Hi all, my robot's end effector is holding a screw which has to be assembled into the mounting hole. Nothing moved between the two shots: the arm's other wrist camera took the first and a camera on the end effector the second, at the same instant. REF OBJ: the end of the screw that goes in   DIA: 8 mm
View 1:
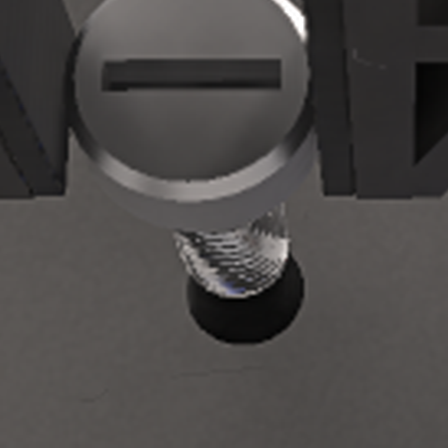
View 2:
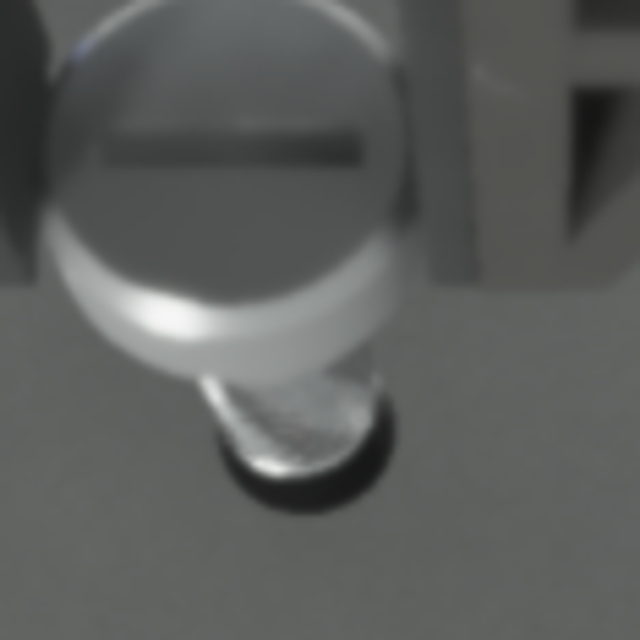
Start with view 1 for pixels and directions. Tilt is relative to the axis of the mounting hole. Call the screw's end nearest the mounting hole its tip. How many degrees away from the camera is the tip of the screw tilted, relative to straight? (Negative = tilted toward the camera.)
3°
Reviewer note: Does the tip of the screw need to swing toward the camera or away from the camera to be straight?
The tip needs to swing 3° toward the camera.
